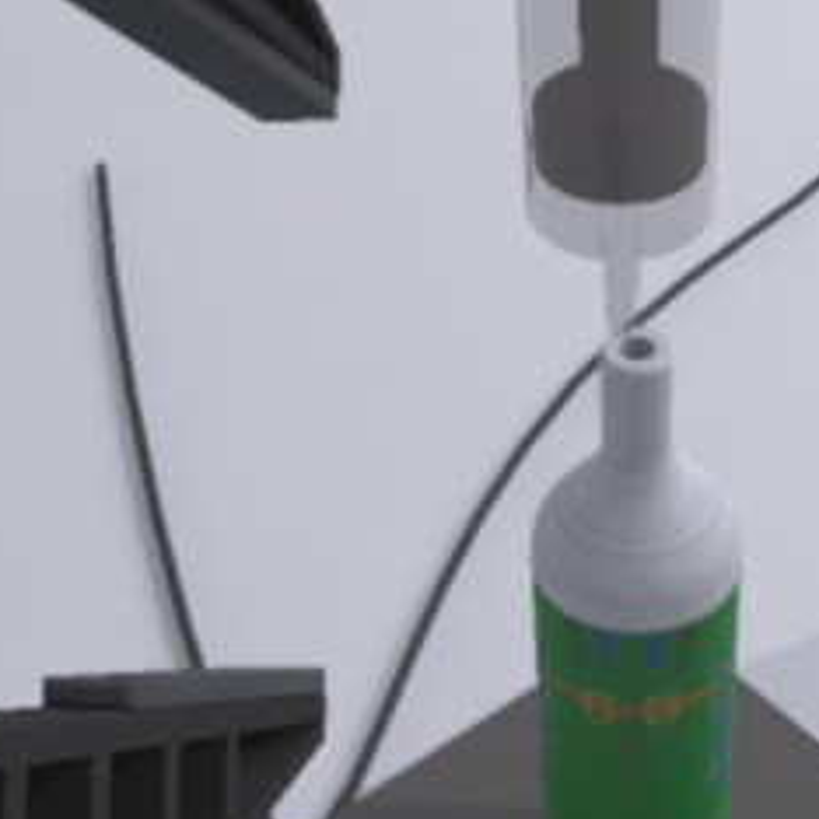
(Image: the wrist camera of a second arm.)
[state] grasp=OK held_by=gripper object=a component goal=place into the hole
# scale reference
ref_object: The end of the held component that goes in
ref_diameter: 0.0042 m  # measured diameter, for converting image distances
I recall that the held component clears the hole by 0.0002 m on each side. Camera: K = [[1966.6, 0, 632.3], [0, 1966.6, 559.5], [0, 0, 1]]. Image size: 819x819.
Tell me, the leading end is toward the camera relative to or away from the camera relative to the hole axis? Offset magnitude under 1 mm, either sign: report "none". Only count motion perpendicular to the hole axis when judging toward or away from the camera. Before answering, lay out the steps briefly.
Leading end at (621, 328), hole at (637, 348)
Gap along the axis ≈ 9.5 mm
Pushed straight in, it lands at (622, 394)
Its miss has a component of 45.8 px toward the camera
Scale that way ≈ 5.44 px/mm
Offset = 45.8 / 5.44 = 8.4 mm
So: toward
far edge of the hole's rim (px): (637, 336)
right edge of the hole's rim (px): (656, 348)
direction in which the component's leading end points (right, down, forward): [0.00, 0.71, 0.71]
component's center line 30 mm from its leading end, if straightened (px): (620, 90)
